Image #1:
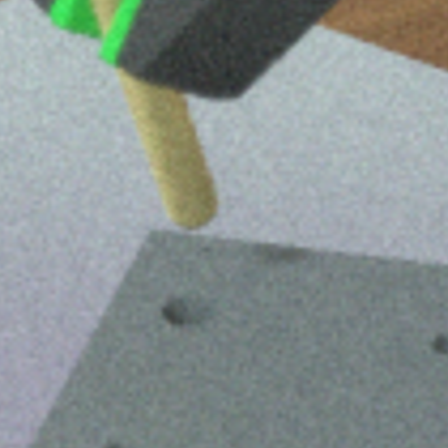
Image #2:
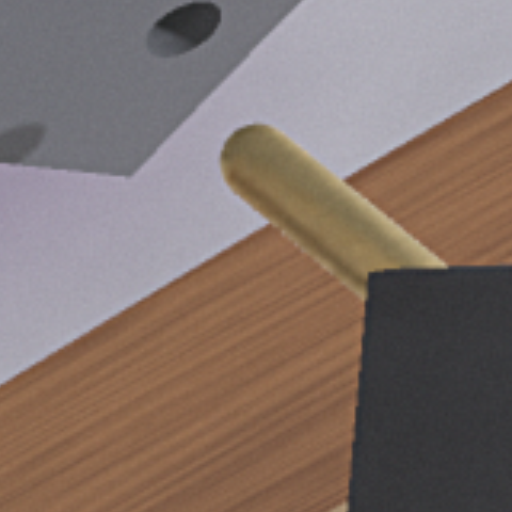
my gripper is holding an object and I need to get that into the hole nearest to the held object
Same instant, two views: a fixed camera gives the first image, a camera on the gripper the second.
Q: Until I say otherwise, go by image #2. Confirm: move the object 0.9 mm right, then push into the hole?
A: Not yet. Tilt the object's tail end 19 degrees left, pivoting on its leading end. Then make that move, and guide it straight in.
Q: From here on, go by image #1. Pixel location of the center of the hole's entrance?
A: (190, 312)
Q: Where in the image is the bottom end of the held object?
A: (198, 221)
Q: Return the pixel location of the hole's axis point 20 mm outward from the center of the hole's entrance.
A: (190, 137)
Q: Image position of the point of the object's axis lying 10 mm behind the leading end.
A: (172, 147)
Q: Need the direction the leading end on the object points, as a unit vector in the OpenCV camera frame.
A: [0.21, 0.66, 0.72]
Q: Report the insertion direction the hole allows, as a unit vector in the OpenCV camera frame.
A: [-0.03, 0.83, 0.56]
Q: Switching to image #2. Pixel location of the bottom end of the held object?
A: (231, 140)
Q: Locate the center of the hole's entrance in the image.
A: (183, 29)
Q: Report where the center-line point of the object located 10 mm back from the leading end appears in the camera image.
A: (331, 222)
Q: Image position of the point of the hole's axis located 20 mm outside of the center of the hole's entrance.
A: (302, 243)
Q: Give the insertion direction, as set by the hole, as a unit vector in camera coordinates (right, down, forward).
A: [-0.47, -0.82, 0.33]
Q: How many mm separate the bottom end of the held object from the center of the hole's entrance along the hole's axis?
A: 10.3 mm
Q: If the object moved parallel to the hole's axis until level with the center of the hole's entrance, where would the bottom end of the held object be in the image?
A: (172, 33)
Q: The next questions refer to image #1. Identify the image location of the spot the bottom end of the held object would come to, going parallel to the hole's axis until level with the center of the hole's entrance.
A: (198, 310)
